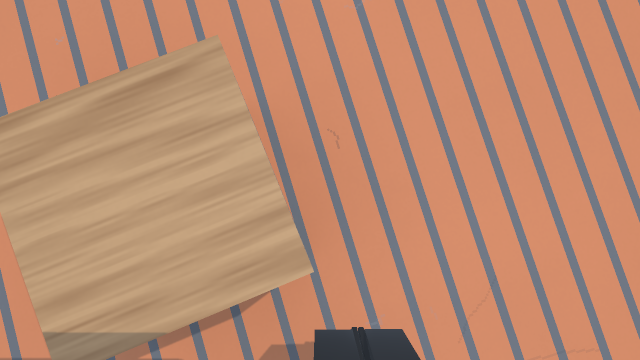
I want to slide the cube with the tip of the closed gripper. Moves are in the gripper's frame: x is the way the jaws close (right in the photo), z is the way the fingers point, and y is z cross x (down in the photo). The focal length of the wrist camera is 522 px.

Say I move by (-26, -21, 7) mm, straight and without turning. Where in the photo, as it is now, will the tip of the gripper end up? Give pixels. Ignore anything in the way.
(219, 228)

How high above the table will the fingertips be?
20 mm

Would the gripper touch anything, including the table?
Yes
